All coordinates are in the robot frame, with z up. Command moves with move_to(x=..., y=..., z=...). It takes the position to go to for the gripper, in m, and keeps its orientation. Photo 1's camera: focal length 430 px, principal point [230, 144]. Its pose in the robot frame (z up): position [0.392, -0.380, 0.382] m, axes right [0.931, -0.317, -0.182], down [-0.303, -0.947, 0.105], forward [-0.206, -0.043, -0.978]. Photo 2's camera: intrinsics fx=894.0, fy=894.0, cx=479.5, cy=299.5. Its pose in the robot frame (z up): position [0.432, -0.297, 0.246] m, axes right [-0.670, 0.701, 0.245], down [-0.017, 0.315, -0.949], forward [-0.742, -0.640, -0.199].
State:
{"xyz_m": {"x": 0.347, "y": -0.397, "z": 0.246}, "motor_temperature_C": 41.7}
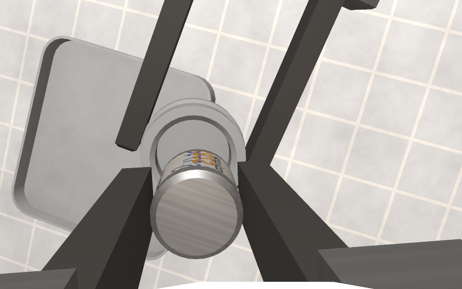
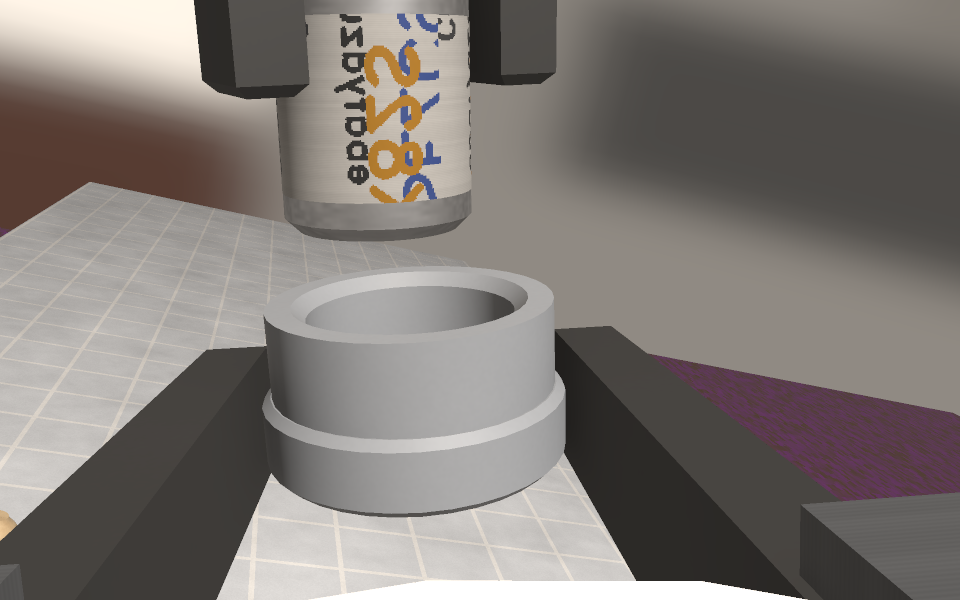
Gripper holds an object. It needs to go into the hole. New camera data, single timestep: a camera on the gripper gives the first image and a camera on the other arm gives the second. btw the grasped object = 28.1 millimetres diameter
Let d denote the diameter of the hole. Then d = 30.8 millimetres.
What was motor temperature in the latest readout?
41.7 C
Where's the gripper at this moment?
{"x": 0.347, "y": -0.397, "z": 0.246}
